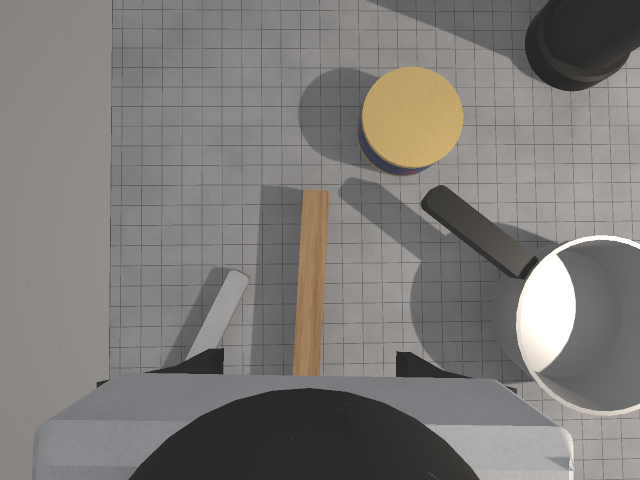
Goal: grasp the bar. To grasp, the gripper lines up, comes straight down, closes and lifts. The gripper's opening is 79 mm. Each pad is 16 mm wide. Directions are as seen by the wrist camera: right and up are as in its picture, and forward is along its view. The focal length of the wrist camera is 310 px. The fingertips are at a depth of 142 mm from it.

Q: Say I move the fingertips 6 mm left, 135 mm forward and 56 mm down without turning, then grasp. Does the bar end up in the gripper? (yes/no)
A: yes

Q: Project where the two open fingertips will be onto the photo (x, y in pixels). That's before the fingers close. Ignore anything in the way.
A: [264, 367] and [352, 368]

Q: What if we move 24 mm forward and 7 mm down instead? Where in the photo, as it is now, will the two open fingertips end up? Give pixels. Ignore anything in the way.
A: [237, 360] and [385, 362]

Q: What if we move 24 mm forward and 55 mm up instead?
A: [237, 243] and [385, 247]

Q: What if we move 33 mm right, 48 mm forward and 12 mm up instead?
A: [302, 314] and [430, 316]

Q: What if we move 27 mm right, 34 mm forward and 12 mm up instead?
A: [289, 319] and [427, 322]
